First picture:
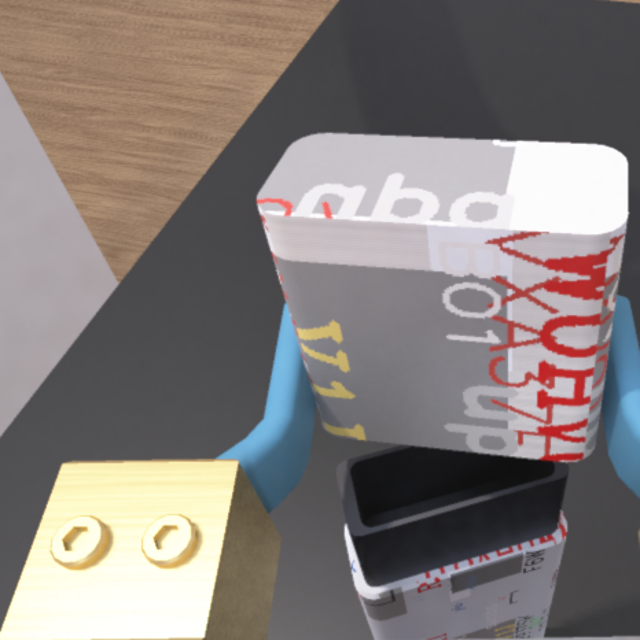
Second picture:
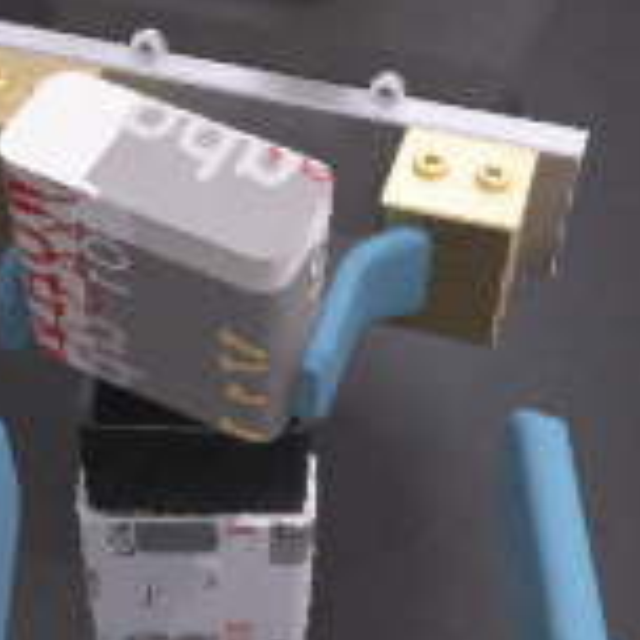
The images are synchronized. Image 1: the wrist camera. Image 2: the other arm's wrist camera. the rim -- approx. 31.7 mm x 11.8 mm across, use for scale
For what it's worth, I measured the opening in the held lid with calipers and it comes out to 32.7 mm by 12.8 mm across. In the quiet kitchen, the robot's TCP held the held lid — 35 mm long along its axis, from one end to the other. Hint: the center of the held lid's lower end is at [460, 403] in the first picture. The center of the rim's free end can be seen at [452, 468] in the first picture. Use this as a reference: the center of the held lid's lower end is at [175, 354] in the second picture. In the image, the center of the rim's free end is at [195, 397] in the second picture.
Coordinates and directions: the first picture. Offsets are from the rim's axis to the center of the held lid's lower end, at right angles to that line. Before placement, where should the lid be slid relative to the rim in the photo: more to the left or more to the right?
It should be slid more to the left.

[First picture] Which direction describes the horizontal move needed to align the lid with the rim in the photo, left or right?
Left

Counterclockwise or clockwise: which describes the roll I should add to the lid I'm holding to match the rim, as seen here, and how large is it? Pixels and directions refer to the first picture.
Counterclockwise, 26°.

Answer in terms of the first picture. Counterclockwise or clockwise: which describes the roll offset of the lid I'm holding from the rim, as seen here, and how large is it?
Clockwise, 26°.

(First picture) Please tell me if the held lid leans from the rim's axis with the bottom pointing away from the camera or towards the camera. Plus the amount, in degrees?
6° towards

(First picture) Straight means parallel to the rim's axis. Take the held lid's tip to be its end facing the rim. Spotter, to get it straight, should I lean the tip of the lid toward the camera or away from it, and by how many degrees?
Away from the camera, 6°

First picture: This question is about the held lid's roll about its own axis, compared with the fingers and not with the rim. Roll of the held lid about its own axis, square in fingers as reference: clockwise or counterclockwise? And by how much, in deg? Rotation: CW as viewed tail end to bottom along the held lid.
10° clockwise

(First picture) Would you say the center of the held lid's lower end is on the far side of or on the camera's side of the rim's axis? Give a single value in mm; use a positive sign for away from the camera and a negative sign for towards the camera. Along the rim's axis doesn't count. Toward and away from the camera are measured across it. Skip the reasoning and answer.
+3

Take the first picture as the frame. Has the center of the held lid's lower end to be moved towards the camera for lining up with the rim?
yes

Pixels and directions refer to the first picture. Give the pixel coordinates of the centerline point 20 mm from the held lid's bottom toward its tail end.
[452, 289]

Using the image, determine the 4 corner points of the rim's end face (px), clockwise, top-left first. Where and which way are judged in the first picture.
[334, 463], [542, 407], [573, 474], [349, 539]

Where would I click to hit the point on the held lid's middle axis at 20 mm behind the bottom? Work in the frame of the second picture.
[168, 251]

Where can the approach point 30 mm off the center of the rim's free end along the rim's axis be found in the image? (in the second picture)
[190, 232]

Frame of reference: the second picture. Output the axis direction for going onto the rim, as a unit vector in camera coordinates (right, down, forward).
[-0.02, 0.62, 0.78]

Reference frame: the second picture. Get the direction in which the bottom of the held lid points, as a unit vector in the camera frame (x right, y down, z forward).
[-0.02, 0.54, 0.84]

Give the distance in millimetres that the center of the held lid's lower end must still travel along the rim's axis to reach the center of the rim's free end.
12 mm

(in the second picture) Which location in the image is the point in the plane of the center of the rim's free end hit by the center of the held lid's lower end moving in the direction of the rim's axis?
[177, 412]

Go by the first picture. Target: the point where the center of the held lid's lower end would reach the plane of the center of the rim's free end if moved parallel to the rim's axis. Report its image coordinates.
[462, 448]
